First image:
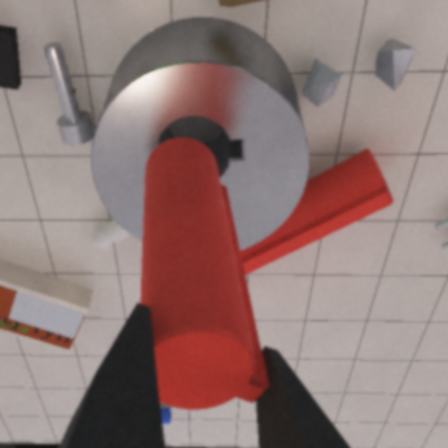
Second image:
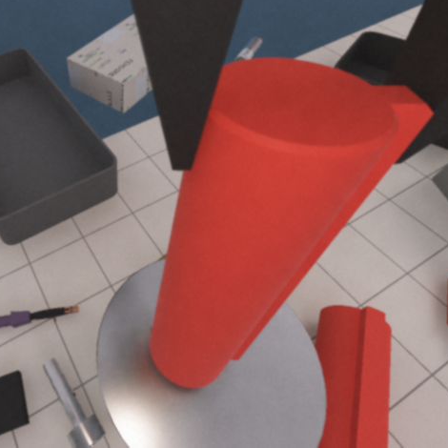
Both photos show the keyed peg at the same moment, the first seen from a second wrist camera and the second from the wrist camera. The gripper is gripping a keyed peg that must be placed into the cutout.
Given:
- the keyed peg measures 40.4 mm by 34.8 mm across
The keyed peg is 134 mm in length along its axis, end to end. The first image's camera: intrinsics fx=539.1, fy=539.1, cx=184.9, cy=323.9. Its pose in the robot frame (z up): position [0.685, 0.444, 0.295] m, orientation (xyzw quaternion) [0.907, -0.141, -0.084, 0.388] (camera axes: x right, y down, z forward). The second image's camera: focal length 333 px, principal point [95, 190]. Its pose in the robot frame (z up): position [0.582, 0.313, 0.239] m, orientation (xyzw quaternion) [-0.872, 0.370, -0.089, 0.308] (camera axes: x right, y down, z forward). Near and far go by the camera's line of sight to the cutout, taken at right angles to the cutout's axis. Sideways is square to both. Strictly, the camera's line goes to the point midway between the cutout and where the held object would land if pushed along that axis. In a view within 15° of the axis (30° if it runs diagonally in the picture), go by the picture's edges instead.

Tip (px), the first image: [181, 172]
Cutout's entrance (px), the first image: [194, 152]
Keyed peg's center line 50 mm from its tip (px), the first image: [185, 225]
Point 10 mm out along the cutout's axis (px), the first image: [193, 163]
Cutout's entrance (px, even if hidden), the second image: [187, 335]
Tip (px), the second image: [186, 347]
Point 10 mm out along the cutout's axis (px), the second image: [190, 330]
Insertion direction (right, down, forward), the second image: [0.07, 0.60, 0.79]
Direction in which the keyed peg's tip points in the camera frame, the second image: [0.04, 0.70, 0.71]
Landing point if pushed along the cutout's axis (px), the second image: [183, 351]
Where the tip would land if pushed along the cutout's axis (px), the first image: [182, 163]

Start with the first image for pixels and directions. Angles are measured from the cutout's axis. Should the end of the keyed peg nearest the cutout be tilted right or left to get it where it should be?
right

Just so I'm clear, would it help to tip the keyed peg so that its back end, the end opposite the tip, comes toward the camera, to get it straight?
No

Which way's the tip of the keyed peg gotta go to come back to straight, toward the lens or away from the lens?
Toward

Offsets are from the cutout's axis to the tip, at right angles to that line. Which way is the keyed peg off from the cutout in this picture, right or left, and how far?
Left, 6 mm

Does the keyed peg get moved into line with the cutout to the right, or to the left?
right

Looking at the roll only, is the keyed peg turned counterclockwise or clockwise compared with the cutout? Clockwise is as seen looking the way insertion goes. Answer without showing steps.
Clockwise

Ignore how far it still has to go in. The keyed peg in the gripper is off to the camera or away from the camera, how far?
Away from the camera, 6 mm.

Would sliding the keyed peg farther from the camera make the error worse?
Yes
